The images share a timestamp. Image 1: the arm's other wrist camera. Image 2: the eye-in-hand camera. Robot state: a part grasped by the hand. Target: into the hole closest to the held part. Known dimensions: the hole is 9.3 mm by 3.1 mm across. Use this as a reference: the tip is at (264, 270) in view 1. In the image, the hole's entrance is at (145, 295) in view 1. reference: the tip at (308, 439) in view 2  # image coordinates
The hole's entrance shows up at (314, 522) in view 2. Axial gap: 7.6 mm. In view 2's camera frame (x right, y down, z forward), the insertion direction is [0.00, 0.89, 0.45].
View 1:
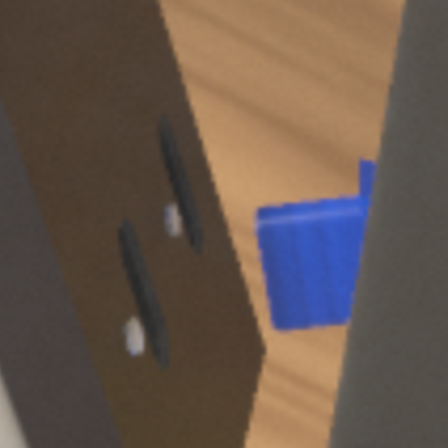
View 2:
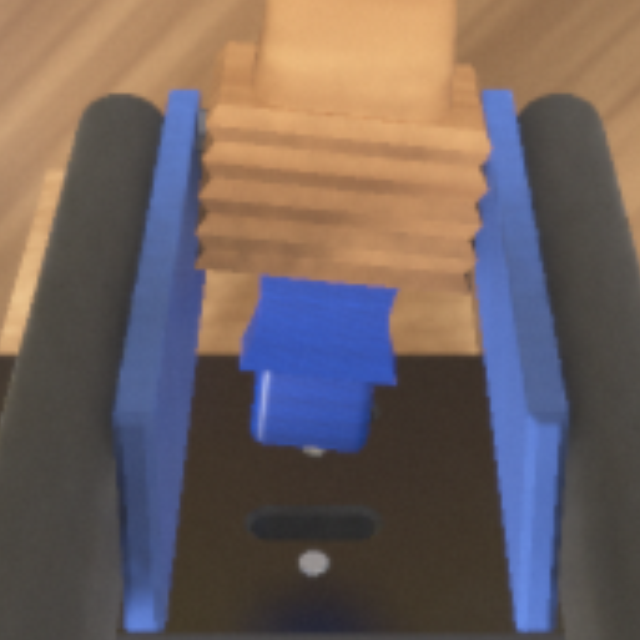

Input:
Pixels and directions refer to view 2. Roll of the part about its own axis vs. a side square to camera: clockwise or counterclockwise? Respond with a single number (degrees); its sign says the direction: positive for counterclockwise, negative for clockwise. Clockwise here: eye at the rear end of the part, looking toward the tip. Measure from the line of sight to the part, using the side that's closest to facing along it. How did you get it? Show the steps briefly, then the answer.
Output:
Across its tip, its midline runs from (253, 434) to (362, 444)
Square to the camera, that would run from (254, 432) to (362, 446)
So it's rolled about 3° counterclockwise
Final answer: 3

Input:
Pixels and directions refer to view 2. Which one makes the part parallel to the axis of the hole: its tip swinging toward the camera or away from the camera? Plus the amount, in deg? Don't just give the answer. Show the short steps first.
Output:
If it were straight, the part would be seen about 54° from end-on
It's seen about 59° from end-on
Its rear end leans 59 - 54 = 5° away from the camera, so its tip points toward the camera
Final answer: away, 5 deg

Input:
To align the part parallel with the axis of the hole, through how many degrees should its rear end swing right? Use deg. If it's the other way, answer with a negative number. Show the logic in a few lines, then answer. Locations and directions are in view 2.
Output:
Tip at (308, 439)
30 mm back along its center line: (355, 49)
If it were straight, that would be at (305, 60)
The difference has a component of 51.0 px right
At about 15.22 px/mm, that's 51.0 / 15.22 = 3.4 mm
Its rear end leans asin(3.4 / 30) = 7° that way, so its tip points left
Final answer: -7

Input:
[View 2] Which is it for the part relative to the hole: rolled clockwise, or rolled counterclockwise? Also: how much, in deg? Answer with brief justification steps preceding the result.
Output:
Across its tip, its midline runs from (253, 434) to (362, 444)
Matched to the hole, that would run from (253, 434) to (362, 444)
So it's rolled about 0°
Final answer: 0 deg

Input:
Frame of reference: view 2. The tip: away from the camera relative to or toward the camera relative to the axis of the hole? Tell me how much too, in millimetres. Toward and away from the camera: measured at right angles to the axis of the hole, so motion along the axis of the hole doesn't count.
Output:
toward, 0.2 mm

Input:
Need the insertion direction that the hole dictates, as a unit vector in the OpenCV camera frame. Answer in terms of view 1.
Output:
[-0.98, 0.18, 0.09]

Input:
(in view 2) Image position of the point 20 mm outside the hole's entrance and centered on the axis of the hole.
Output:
(312, 290)

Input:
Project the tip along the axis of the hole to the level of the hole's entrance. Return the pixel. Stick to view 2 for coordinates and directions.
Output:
(309, 524)

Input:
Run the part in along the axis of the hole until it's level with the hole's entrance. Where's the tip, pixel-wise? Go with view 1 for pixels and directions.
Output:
(142, 292)
